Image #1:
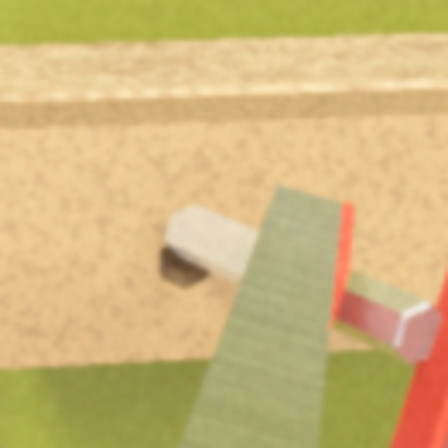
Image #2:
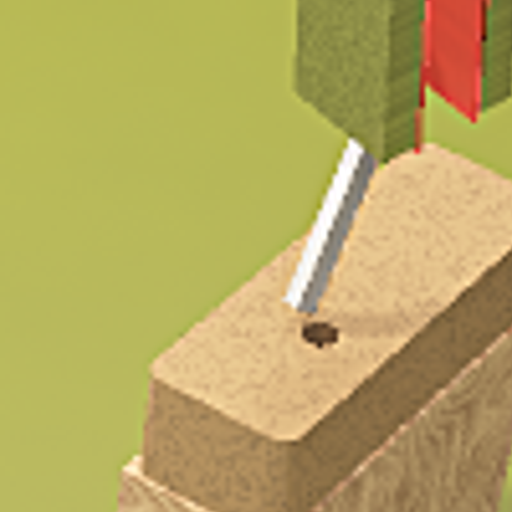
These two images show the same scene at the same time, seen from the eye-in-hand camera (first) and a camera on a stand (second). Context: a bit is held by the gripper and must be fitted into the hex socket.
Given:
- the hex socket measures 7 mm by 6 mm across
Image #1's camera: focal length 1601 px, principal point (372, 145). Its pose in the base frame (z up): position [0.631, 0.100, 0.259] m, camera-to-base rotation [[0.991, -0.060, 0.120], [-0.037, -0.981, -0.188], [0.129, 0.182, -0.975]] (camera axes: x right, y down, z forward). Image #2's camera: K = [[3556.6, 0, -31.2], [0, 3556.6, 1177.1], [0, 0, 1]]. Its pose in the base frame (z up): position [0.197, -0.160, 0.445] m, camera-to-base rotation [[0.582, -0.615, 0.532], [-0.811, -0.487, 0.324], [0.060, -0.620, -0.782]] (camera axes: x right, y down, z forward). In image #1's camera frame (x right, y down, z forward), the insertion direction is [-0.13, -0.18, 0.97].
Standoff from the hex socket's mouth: 2.8 mm
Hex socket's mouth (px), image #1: (184, 263)
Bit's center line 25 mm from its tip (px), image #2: (359, 164)

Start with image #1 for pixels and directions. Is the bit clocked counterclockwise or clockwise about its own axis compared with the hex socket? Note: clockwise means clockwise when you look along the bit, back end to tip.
Clockwise

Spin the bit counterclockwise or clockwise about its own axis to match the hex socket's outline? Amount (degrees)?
Counterclockwise, 18°

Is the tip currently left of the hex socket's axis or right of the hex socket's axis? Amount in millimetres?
Right, 0.3 mm
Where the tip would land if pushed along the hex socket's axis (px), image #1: (186, 224)

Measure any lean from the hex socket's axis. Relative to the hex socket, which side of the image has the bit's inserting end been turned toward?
Left

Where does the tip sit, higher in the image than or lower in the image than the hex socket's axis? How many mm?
Higher, 4.7 mm

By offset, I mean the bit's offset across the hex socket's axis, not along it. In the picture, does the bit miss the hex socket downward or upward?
It misses upward in the picture.
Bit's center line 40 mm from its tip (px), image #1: (381, 316)
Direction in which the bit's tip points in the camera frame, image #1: [-0.56, -0.17, 0.81]
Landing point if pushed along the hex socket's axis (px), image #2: (298, 321)
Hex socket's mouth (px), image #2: (320, 334)
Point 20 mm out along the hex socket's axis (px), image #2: (337, 234)
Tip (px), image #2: (300, 308)
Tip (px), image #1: (186, 230)
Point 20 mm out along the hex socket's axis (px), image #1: (187, 310)

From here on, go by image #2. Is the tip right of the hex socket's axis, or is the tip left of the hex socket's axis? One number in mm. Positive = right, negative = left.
-4.0

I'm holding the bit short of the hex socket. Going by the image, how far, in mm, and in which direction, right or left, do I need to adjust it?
4.0 mm, right
